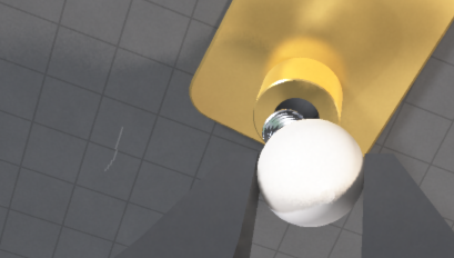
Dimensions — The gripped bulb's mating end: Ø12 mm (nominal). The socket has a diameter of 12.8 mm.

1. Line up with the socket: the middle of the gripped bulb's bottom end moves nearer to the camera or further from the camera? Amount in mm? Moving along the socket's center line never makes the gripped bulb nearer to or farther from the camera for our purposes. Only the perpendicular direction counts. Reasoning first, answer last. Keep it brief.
Leading end at (284, 129), socket at (296, 118)
Gap along the axis ≈ 12.2 mm
Pushed straight in, it lands at (289, 109)
Its miss has a component of 7.6 px nearer to the camera
Scale that way ≈ 3.25 px/mm
Offset = 7.6 / 3.25 = 2.3 mm
Final answer: further, 2.3 mm

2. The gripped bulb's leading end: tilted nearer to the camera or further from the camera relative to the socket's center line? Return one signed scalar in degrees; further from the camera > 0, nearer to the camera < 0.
9

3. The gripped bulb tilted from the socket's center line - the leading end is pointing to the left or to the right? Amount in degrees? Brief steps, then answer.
Leading end at (284, 129)
30 mm back along its center line: (316, 178)
If it were straight, that would be at (268, 191)
The difference has a component of 43.5 px to the right
At about 4.55 px/mm, that's 43.5 / 4.55 = 9.6 mm
Its back end leans asin(9.6 / 30) = 19° that way, so its leading end points to the left
Final answer: left, 19°
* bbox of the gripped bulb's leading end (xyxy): [262, 108, 306, 150]
